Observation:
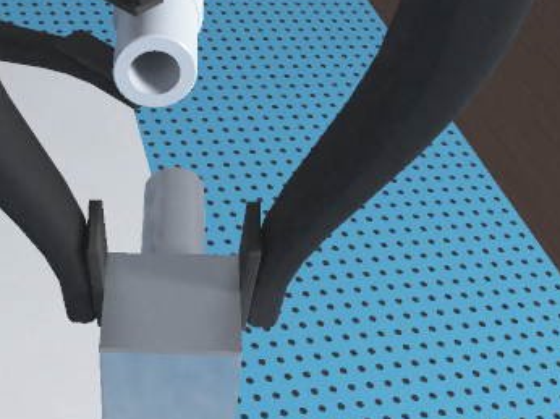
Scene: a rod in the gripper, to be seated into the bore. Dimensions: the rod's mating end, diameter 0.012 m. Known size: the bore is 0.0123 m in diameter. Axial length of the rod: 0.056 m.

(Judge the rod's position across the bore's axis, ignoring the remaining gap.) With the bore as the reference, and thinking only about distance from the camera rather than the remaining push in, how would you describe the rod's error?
Closer to the camera than the target
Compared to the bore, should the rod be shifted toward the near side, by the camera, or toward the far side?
Toward the far side, 2.7 mm.
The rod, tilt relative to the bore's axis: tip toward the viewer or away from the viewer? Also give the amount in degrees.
Away, 1°
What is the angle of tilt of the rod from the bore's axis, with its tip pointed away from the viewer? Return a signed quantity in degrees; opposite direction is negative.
1
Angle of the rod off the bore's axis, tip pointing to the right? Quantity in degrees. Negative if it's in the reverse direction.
0
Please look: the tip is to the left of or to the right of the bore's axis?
Right
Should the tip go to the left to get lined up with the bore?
Yes
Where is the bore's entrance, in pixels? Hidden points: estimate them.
(154, 73)
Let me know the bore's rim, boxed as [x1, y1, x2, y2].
[129, 50, 180, 94]
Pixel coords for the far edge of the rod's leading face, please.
(173, 206)
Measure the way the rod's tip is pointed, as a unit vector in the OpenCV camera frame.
[0.09, -0.71, 0.70]
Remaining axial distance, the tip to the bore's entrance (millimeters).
45.7 mm
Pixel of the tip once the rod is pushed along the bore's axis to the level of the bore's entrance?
(177, 63)
